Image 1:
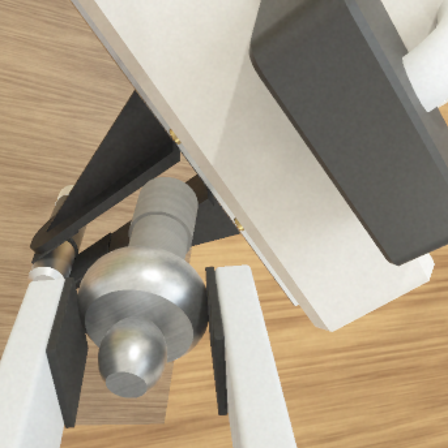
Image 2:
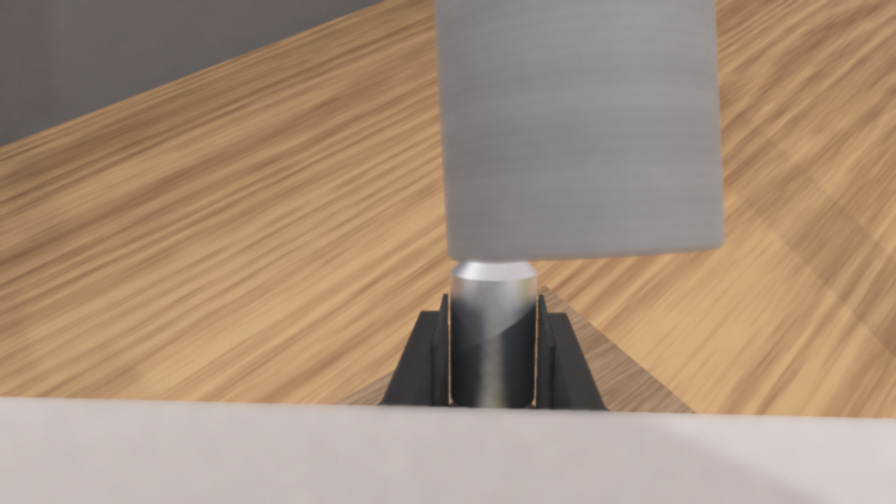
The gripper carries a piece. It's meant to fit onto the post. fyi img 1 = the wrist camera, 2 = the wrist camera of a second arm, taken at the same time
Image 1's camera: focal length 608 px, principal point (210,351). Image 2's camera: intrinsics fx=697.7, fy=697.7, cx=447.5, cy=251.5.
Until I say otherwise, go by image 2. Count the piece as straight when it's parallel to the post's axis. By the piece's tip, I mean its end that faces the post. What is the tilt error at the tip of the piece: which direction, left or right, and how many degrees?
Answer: Right, 4°
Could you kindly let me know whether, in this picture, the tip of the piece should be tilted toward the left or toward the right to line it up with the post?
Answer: The tip should be tilted toward the left.
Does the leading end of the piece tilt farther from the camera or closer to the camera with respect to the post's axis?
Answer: closer
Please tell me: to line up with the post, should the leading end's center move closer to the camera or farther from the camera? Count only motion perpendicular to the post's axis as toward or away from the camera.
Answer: farther
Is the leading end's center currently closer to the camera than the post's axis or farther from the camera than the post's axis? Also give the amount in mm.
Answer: closer, 57.3 mm
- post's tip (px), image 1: (45,285)
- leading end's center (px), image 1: (168,202)
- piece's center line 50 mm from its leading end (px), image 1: (139,326)
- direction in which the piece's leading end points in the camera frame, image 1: [0.09, -0.75, 0.66]
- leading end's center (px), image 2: (581,252)
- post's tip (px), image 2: (493,258)
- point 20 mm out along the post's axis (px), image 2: (495,121)
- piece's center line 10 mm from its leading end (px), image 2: (573,97)
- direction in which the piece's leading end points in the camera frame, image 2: [0.05, 1.00, 0.03]
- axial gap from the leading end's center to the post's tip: 11.5 mm
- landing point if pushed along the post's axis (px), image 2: (576,420)
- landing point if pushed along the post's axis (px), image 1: (170,184)
